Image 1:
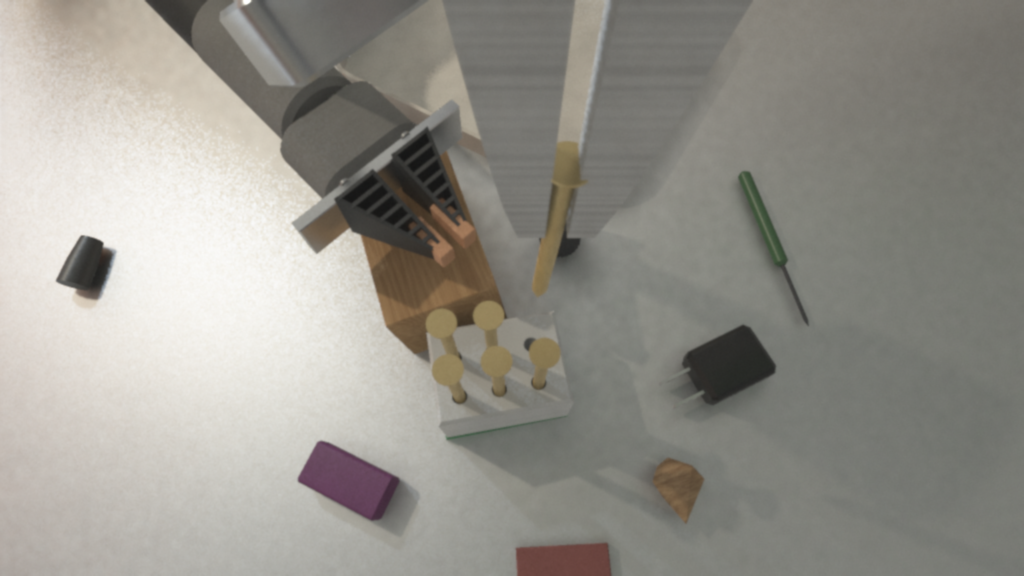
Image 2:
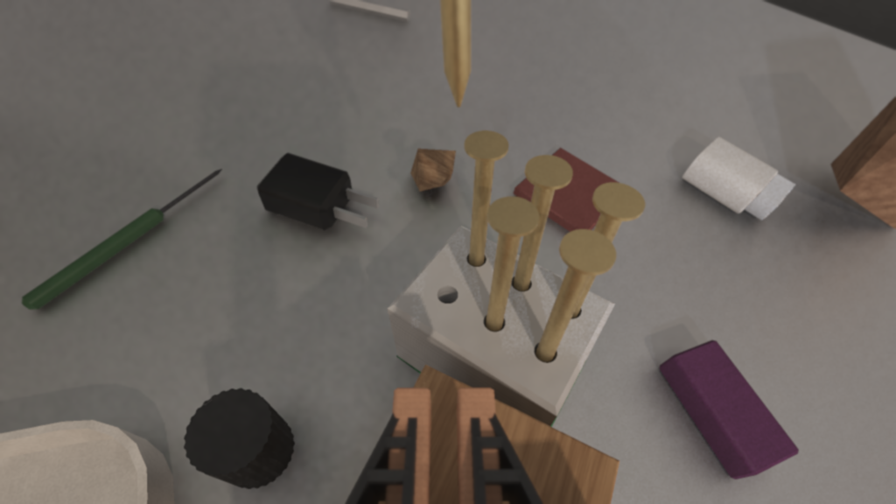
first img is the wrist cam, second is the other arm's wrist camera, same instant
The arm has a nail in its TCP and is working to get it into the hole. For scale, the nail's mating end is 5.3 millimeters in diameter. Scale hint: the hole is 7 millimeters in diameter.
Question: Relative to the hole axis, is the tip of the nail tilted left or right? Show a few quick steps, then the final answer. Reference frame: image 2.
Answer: Tip at (458, 106)
10 mm back along its center line: (457, 59)
If it were straight, that would be at (459, 60)
The difference has a component of 2.4 px left
At about 5.26 px/mm, that's 2.4 / 5.26 = 0.5 mm
Its rear end leans asin(0.5 / 10) = 3° that way, so its tip points right
=> right
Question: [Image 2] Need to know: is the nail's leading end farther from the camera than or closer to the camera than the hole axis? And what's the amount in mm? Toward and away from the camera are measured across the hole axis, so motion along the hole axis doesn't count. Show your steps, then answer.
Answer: Image 2: tip at (458, 106), hole at (447, 294)
Image 1: tip at (537, 296), hole at (531, 344)
Let g be the gap along the axis, d the offset away from image 2's camera, and s the offset to the right in image 2
s ≈ 2.3 mm
In image 2 it looks 39.0 mm out along the axis: 0.53 g + 0.85 d - 0.01 s = 39.0
In image 1 it looks 16.7 mm out along the axis: 0.28 g - 0.61 d - 0.74 s = 16.7
Solving: g = 70.3 mm, d = 2.1 mm
=> farther, 2.1 mm
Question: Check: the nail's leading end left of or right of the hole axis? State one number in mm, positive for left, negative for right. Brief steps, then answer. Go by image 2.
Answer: Tip at (458, 106), hole at (447, 294)
Gap along the axis ≈ 70.2 mm
Pushed straight in, it lands at (454, 289)
Its miss has a component of 6.8 px right
Scale that way ≈ 2.99 px/mm
Offset = 6.8 / 2.99 = 2.3 mm
=> -2.3
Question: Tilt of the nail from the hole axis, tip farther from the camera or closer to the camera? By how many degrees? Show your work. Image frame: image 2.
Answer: Tip at (458, 106)
10 mm back along its center line: (457, 59)
If it were straight, that would be at (459, 60)
The difference has a component of 0.5 px farther from the camera
At about 2.72 px/mm, that's 0.5 / 2.72 = 0.2 mm
Its rear end leans asin(0.2 / 10) = 1° that way, so its tip points closer to the camera
=> closer, 1°
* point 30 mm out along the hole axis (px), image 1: (533, 324)
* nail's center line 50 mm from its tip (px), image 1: (554, 224)
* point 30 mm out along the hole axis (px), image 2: (447, 237)
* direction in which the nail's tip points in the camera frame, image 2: [0.05, 0.63, 0.77]
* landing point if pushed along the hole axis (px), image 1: (531, 351)
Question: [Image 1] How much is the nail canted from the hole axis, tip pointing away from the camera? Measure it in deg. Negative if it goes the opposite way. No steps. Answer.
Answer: -1
